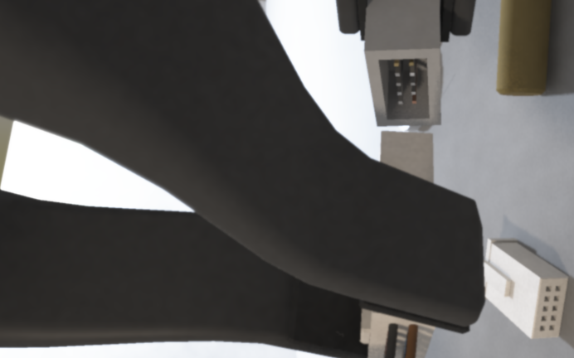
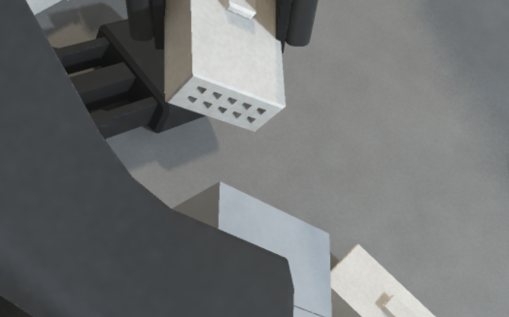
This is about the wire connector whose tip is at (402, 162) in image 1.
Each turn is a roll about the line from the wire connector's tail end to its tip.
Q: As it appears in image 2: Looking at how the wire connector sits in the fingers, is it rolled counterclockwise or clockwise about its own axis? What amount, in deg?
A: 32° clockwise
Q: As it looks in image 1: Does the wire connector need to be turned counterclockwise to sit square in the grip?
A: No
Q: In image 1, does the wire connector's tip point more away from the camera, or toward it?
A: Away
